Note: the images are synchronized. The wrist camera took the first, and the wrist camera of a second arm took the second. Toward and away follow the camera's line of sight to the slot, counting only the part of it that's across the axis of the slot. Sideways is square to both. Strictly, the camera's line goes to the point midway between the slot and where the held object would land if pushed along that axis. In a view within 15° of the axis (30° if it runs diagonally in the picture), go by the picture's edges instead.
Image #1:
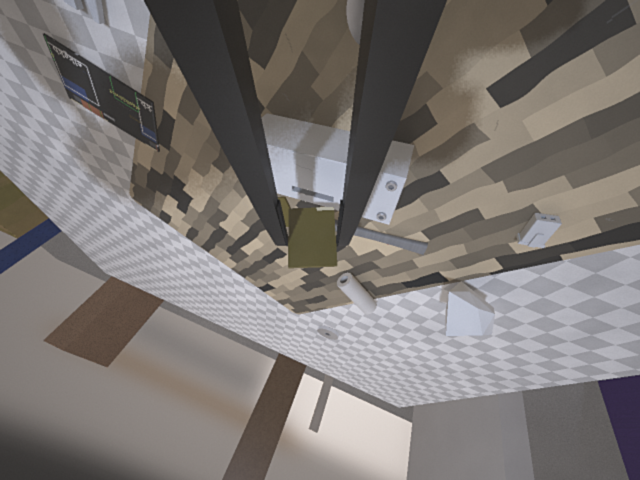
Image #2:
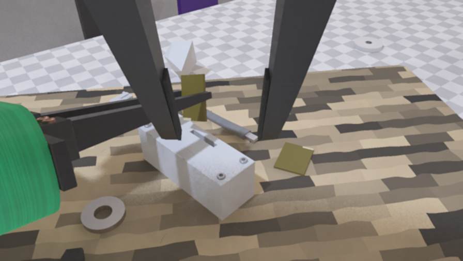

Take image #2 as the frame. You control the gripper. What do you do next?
Tilt the grasped card's tail end 30° toward the viewer, pivoting on its leading end. Move the grasped card 5.1 mm to the right and 2.1 mm toward the viewer. Then push it straight in.
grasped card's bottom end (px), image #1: (311, 208)
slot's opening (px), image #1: (312, 194)
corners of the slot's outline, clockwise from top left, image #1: (291, 185), (333, 197), (333, 202), (292, 190)
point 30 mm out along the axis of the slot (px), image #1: (290, 229)
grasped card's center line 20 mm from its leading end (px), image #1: (312, 243)
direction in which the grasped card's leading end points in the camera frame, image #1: [-0.04, -0.94, 0.34]
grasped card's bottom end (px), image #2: (194, 120)
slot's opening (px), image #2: (203, 137)
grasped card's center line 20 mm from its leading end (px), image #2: (193, 92)
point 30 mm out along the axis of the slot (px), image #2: (200, 102)
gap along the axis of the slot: 14.0 mm
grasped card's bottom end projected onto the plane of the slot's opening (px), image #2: (196, 136)
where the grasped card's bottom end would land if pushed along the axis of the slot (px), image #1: (320, 192)

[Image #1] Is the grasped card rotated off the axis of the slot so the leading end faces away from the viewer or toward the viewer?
toward

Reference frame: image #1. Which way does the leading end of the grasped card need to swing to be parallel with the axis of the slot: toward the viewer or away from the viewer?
away
